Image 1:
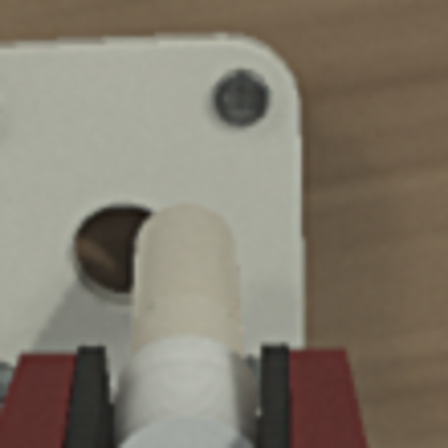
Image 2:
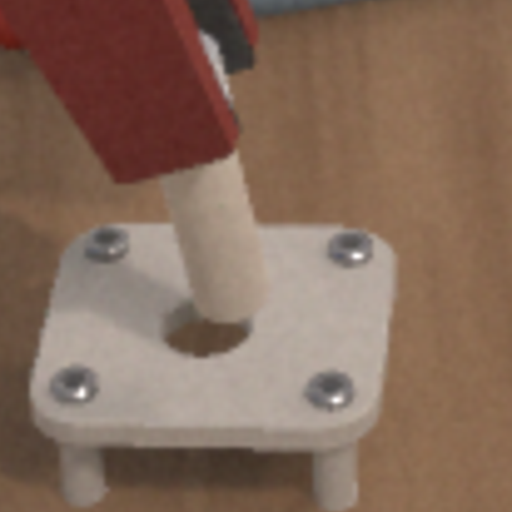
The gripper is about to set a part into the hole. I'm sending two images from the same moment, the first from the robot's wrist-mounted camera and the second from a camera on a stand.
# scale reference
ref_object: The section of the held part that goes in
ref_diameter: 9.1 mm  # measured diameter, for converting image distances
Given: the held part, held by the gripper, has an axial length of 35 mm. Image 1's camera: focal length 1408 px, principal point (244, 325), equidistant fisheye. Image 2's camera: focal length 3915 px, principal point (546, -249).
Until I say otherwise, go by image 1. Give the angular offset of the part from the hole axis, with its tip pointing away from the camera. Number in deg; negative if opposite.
-7.1
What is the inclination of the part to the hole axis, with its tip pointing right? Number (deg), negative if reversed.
-4.9
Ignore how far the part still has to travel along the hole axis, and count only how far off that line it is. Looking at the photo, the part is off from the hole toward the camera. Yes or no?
Yes
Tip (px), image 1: (185, 243)
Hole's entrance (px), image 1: (123, 257)
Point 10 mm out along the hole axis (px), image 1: (113, 295)
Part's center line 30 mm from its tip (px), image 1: (186, 436)
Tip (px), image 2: (234, 299)
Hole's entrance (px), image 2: (205, 325)
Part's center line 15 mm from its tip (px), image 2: (207, 200)
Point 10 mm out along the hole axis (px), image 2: (200, 258)
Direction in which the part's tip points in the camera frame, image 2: [0.16, 0.82, 0.55]
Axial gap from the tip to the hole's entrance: 0.0096 m
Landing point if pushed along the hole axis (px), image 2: (238, 364)
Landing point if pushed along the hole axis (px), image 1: (191, 210)
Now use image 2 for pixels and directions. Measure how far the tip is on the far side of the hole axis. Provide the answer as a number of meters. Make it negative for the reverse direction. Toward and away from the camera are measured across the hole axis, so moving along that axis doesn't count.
-0.0076
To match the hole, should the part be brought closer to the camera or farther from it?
Farther
